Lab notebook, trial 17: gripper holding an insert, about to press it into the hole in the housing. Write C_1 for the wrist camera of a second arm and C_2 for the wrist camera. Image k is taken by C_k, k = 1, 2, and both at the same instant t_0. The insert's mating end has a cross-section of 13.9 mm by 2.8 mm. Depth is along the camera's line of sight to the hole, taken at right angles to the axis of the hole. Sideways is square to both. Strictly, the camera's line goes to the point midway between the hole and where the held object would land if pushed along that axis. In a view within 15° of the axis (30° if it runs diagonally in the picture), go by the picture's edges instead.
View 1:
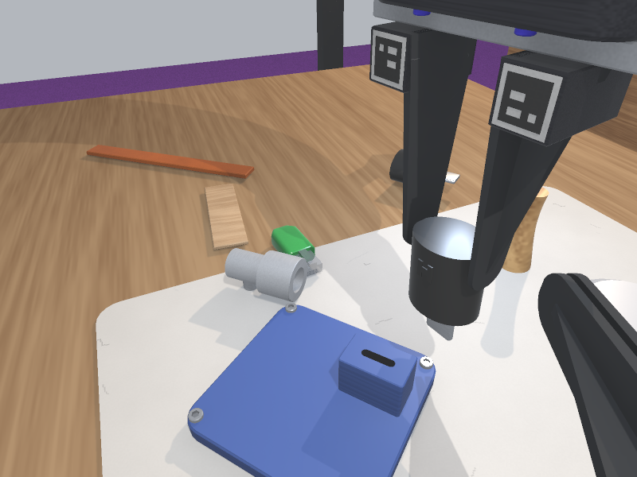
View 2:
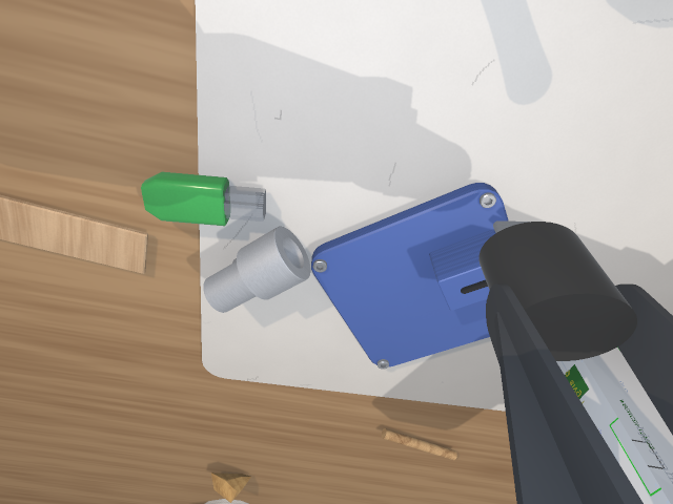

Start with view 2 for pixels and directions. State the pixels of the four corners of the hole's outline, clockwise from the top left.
(459, 288), (496, 275), (498, 282), (462, 294)

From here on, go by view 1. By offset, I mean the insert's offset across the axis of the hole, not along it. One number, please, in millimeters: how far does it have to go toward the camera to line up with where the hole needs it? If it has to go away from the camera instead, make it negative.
+18.9 mm

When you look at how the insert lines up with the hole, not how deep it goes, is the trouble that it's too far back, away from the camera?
Yes

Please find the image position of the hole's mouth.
(378, 358)

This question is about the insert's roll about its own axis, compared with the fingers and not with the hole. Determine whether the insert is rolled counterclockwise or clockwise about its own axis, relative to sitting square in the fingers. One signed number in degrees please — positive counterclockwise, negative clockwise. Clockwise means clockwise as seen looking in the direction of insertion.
0

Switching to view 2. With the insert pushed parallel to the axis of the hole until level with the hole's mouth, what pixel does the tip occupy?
(510, 220)

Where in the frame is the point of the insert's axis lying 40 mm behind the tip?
(557, 305)

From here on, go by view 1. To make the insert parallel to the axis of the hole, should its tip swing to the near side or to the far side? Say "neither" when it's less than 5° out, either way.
neither

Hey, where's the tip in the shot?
(439, 330)

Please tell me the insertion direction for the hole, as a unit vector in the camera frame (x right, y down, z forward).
[0.02, 0.82, 0.58]

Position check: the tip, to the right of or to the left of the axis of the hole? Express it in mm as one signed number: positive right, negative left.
23.0

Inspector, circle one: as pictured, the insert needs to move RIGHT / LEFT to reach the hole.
Left

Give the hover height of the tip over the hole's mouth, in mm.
2.4 mm

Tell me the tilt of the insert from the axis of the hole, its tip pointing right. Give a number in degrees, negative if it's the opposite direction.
3

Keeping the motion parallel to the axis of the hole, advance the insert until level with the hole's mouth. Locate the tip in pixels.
(438, 334)

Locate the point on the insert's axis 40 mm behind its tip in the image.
(448, 255)

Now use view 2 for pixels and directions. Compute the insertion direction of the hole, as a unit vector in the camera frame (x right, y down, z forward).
[0.01, -0.57, 0.82]

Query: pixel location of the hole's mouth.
(479, 285)

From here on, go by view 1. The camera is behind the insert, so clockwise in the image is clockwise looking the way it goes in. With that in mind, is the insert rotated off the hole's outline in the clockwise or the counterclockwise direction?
It's rotated off in the clockwise direction.

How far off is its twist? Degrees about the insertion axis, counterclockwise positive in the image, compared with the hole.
-26

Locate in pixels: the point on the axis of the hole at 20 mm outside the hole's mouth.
(381, 323)

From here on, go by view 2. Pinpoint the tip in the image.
(512, 224)

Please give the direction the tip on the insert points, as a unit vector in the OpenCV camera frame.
[0.05, -0.59, 0.80]
